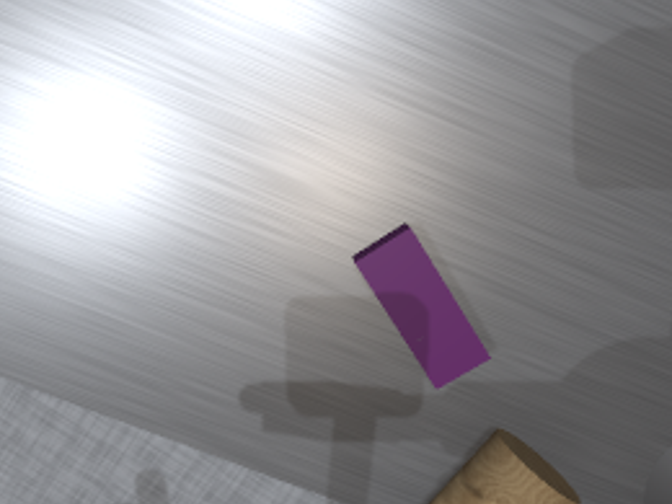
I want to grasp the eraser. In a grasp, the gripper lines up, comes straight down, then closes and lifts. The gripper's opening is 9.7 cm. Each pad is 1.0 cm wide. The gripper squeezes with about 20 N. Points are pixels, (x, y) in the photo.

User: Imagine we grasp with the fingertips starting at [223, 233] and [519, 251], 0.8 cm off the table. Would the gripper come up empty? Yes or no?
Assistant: Yes
